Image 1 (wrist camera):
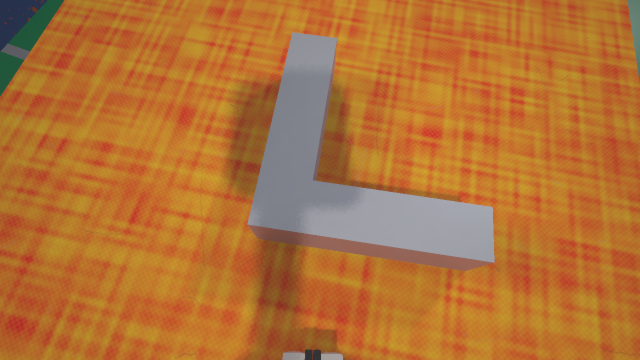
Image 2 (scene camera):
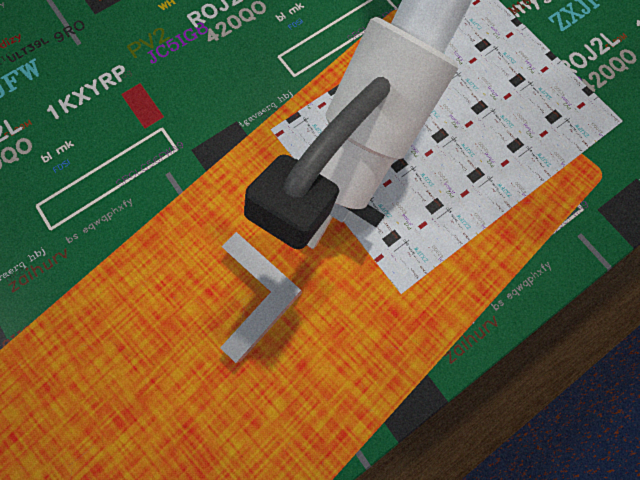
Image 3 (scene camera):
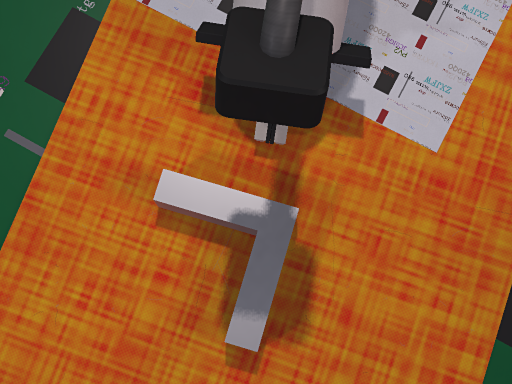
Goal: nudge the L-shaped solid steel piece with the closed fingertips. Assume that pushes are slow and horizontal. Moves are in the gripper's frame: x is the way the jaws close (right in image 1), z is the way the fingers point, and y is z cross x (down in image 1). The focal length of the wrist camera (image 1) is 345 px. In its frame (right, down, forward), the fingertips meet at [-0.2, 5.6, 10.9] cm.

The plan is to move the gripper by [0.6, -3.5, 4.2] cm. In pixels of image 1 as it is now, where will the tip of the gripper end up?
[332, 195]

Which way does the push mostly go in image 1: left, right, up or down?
up

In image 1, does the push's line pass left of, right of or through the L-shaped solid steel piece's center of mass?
Through it

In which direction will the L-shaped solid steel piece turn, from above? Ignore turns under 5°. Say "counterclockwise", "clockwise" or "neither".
neither
